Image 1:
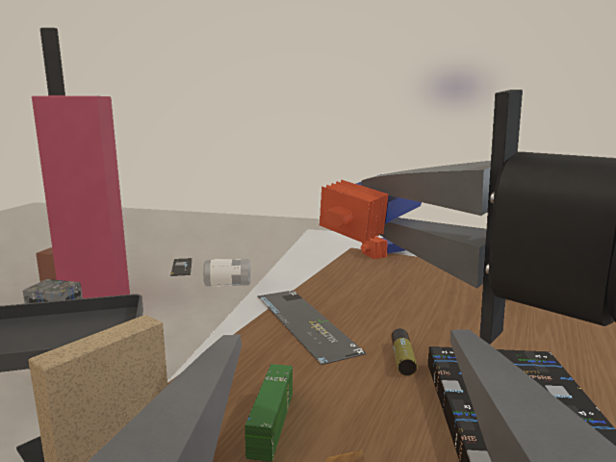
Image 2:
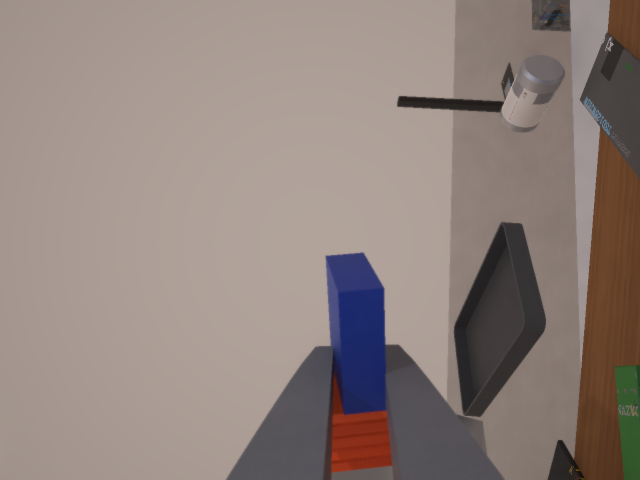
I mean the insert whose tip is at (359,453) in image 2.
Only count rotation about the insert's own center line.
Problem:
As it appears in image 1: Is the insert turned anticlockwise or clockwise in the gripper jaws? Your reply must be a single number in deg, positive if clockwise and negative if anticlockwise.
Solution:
9
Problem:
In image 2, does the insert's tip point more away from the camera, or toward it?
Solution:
away
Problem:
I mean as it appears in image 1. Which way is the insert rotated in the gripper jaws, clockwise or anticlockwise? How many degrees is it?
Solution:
clockwise, 9°
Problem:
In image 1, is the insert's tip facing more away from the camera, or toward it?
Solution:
toward
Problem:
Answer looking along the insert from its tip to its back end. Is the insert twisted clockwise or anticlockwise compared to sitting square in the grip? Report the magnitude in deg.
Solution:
clockwise, 9°
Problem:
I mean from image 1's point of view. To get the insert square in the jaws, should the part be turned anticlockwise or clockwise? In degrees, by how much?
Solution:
anticlockwise, 9°
